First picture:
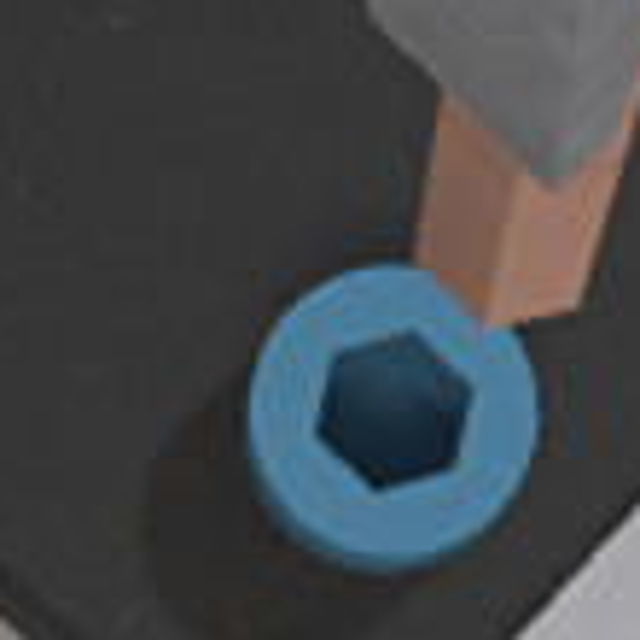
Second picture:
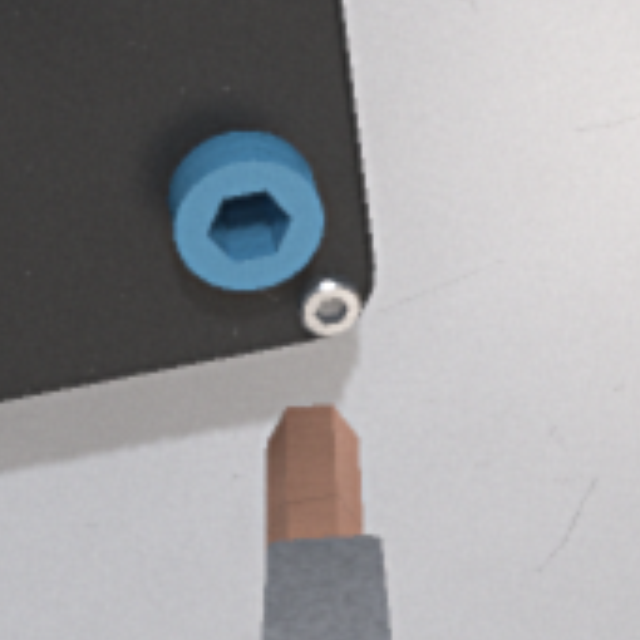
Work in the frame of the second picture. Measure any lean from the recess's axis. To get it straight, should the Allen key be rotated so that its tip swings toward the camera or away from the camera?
Toward the camera
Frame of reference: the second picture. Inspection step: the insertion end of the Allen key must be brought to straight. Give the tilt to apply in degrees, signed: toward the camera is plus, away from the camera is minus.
6°
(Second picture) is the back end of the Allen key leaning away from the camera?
no
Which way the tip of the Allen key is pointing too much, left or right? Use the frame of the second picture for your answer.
It points too much to the right.
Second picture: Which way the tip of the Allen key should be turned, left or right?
It should be turned to the left.
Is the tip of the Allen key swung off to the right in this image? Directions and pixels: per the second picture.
Yes.
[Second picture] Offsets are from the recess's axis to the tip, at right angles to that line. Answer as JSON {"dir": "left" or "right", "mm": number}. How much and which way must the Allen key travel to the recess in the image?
{"dir": "left", "mm": 0.6}
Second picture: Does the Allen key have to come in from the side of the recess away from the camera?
No
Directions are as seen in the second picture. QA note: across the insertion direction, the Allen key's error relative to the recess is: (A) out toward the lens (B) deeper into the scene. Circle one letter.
A
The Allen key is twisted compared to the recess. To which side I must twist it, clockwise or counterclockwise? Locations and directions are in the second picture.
Counterclockwise
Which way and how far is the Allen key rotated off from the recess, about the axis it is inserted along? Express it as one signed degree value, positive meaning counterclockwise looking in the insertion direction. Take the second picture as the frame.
-4°
